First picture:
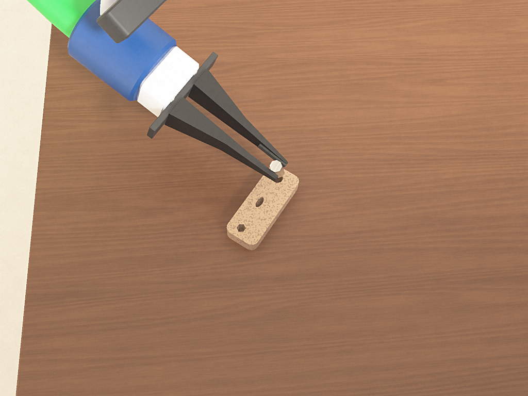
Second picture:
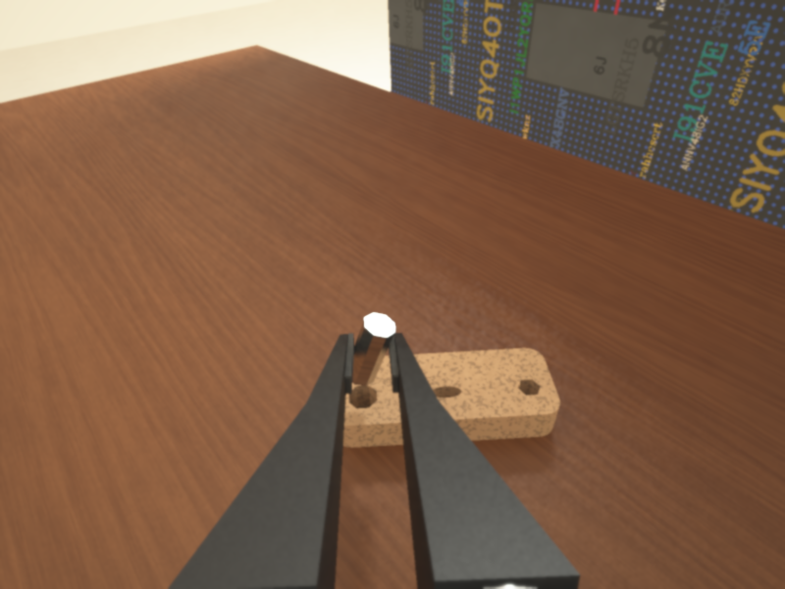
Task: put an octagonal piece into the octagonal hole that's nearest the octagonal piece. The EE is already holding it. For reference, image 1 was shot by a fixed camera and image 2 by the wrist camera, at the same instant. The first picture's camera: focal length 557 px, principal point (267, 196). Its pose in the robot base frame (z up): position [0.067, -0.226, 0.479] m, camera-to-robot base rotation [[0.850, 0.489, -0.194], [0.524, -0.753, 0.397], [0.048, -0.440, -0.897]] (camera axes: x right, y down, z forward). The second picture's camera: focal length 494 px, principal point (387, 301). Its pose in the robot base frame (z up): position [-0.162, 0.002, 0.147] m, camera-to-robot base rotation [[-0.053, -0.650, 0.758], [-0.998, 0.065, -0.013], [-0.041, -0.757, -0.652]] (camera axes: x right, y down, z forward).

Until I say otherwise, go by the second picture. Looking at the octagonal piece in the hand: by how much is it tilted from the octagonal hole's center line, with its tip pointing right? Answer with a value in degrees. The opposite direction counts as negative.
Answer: -19

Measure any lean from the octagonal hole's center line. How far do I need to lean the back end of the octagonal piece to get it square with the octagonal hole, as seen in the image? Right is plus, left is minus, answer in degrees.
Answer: -19°

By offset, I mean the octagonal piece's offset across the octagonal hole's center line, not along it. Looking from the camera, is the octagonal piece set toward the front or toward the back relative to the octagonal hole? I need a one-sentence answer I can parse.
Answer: It is set toward the back.

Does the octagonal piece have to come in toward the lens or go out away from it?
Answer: in
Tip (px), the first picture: (278, 172)
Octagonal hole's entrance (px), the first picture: (277, 177)
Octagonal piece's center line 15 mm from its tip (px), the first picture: (277, 168)
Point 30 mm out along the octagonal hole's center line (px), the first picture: (279, 162)
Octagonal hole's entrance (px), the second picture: (362, 396)
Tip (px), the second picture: (360, 374)
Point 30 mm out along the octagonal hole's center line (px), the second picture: (356, 342)
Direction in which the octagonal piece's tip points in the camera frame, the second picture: [-0.29, 0.73, 0.62]
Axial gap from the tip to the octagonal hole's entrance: 12 mm
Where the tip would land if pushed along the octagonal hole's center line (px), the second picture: (362, 395)
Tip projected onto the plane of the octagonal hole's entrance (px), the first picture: (278, 178)

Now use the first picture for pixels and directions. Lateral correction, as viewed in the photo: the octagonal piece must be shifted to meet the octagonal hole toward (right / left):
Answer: Left

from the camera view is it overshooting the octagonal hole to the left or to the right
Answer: to the right
